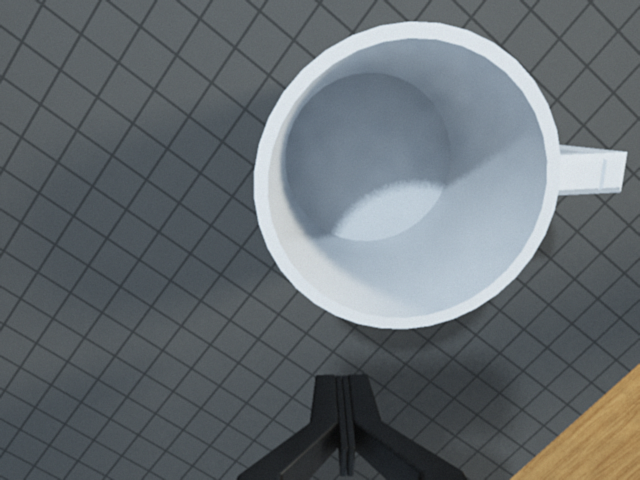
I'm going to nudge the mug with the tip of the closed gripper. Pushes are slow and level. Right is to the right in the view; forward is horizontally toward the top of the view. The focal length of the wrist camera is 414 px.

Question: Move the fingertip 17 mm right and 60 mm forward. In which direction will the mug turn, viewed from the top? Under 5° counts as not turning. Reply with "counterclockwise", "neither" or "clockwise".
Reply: neither

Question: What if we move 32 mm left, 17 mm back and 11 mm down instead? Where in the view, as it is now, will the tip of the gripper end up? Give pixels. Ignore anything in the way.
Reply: [256, 408]

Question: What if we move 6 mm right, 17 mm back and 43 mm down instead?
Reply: [347, 361]
